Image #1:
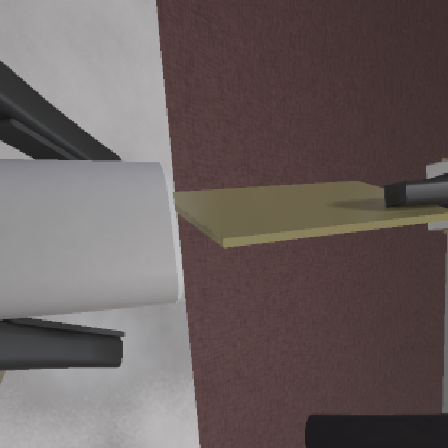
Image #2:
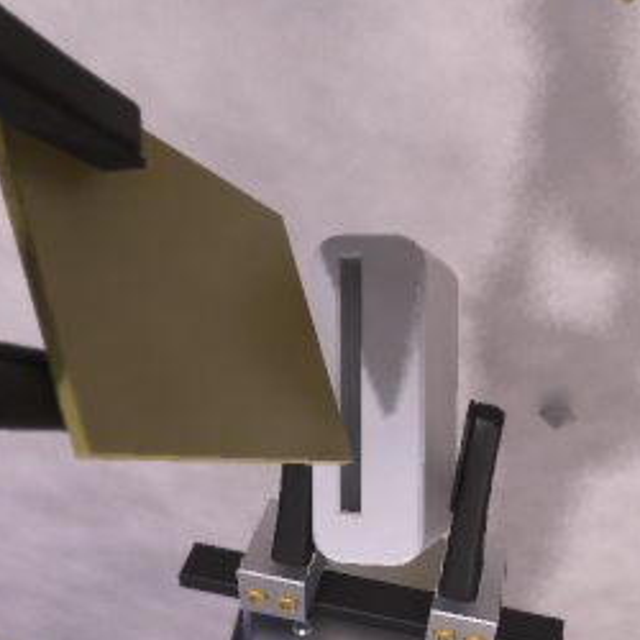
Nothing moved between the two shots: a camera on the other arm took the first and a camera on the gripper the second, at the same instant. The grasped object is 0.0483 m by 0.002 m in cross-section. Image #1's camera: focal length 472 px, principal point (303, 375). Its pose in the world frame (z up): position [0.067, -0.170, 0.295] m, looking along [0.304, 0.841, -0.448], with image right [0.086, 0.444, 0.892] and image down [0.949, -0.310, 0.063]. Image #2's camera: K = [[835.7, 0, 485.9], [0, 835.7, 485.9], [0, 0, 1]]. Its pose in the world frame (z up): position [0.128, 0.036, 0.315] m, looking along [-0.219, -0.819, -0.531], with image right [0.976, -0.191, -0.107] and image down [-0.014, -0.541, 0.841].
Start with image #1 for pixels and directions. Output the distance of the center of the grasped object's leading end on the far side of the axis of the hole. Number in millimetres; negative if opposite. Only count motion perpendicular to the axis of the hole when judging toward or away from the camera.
+8.8
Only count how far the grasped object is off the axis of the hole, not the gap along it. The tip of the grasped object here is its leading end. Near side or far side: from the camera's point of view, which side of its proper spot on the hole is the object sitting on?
Far side
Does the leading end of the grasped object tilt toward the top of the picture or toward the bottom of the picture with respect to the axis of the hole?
Down
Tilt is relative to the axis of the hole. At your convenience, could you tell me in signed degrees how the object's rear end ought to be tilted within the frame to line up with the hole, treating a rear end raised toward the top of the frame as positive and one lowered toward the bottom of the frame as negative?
-4°
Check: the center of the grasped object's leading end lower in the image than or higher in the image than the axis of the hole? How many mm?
2.7 mm higher
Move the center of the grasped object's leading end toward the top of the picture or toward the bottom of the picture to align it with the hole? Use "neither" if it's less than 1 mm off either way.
Down
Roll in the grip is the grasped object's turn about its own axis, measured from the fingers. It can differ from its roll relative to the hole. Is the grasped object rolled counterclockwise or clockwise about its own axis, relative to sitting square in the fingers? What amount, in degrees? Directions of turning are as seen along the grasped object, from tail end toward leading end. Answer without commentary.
17° counterclockwise
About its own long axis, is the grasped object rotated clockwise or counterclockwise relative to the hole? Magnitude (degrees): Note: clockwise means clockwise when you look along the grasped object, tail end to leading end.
19° counterclockwise
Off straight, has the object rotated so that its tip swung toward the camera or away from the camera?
Toward the camera
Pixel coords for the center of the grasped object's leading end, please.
(186, 216)
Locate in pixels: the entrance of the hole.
(149, 229)
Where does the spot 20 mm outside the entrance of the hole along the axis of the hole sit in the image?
(234, 226)
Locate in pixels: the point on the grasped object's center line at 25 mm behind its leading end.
(274, 208)
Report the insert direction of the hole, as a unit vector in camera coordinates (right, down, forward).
[-0.91, 0.15, -0.38]
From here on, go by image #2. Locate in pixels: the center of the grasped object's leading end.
(313, 339)
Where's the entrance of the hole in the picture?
(349, 386)
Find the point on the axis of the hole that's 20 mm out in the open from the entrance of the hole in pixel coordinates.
(312, 385)
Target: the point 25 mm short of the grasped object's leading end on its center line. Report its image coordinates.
(244, 315)
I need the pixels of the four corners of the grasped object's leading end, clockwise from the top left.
(273, 220), (282, 216), (354, 461), (344, 464)
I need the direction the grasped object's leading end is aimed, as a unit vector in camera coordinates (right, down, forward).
[0.23, -0.02, 0.97]
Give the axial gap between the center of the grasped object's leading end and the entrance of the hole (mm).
10.3
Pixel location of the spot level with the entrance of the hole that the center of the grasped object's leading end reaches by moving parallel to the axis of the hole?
(332, 342)
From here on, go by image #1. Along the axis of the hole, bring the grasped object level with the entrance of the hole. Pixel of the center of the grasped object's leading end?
(143, 217)
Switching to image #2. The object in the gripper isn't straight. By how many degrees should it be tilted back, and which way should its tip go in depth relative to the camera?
4°, tip away from the camera
